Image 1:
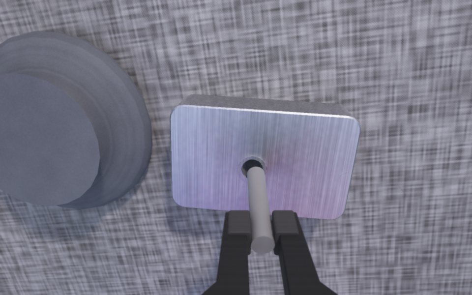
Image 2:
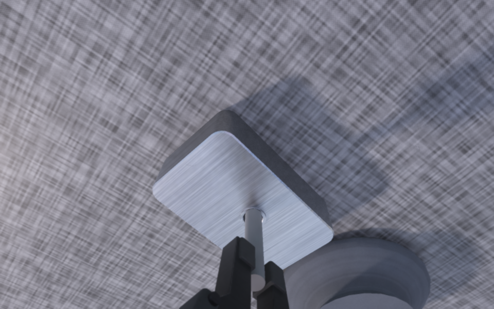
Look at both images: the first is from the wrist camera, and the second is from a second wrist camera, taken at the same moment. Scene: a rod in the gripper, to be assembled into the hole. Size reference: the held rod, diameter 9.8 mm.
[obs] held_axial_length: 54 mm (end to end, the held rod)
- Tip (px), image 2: [253, 215]
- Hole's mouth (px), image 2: [252, 218]
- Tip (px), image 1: [255, 174]
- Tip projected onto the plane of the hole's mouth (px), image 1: [255, 173]
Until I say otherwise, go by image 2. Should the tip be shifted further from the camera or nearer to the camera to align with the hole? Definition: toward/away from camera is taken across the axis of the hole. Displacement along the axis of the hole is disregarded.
Further
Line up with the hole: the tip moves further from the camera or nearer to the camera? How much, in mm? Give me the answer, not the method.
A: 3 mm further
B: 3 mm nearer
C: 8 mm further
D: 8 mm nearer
A
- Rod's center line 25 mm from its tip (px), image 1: [258, 201]
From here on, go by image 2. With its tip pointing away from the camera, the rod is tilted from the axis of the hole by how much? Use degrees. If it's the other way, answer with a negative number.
8
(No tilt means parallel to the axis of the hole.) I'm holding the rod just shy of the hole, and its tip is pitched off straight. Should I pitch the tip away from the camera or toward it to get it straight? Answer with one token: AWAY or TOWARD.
TOWARD
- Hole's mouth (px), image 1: [252, 169]
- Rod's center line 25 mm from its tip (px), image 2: [253, 241]
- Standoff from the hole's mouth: 1 mm
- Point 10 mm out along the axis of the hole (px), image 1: [251, 177]
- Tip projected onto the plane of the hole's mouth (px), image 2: [253, 214]
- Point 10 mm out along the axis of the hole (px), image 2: [252, 230]
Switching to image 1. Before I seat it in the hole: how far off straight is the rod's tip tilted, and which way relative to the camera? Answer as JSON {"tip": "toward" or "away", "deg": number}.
{"tip": "toward", "deg": 6}
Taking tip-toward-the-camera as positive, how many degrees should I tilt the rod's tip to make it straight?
-6 degrees
